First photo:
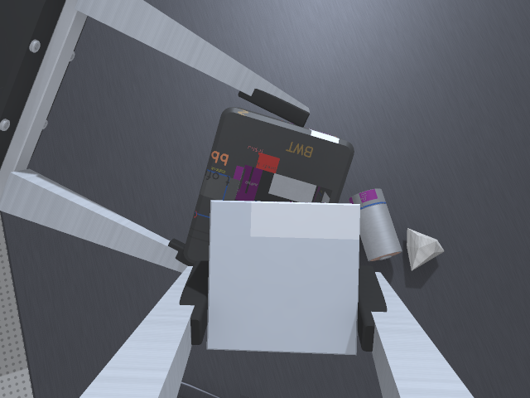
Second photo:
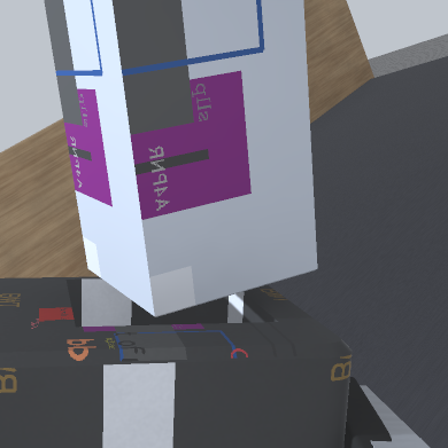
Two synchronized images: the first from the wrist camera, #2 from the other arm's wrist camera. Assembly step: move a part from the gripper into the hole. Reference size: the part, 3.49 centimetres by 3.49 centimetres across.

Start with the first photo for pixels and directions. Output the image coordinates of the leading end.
(283, 246)
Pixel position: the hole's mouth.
(275, 220)
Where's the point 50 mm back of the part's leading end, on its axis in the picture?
(283, 261)
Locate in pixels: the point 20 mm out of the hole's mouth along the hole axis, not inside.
(276, 232)
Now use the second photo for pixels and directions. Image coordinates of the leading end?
(195, 270)
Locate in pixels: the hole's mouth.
(160, 298)
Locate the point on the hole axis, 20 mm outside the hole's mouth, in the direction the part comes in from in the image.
(163, 198)
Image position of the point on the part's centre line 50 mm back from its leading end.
(166, 15)
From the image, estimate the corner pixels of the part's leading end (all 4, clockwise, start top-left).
(88, 270), (225, 234), (317, 270), (155, 318)
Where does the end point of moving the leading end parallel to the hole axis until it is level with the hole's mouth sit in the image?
(194, 290)
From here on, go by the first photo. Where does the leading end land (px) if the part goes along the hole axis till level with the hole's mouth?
(283, 243)
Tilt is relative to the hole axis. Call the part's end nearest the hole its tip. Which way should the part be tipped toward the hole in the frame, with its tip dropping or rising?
rising
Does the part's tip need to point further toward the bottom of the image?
No
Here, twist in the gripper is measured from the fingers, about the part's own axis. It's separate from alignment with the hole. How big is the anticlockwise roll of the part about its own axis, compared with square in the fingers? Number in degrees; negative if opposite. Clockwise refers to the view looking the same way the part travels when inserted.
0.0
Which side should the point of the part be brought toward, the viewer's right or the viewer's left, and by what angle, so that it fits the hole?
The viewer's left, 2.4°
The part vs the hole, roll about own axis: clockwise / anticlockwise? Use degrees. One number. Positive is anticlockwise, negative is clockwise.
15.2
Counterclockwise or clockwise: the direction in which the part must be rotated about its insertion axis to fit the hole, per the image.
clockwise
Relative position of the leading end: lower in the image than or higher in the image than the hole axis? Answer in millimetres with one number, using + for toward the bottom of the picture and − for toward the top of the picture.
9
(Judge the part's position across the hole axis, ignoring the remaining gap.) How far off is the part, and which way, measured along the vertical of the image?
9 mm toward the bottom
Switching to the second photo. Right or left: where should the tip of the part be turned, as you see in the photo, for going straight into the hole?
left
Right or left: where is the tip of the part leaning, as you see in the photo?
right
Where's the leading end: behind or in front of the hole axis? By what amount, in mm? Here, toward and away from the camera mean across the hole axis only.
Behind, 7 mm
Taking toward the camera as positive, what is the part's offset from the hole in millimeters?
-7 mm
